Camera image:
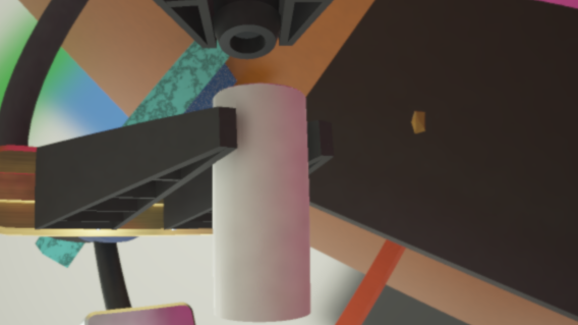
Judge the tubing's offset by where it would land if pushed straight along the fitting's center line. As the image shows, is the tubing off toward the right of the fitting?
Yes
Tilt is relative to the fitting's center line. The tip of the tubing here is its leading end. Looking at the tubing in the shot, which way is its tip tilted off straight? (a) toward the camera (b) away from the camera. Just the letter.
a
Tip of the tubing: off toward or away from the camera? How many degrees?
Toward, 12°
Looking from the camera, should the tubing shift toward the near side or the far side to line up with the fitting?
Far side
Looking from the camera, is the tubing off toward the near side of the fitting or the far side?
Near side
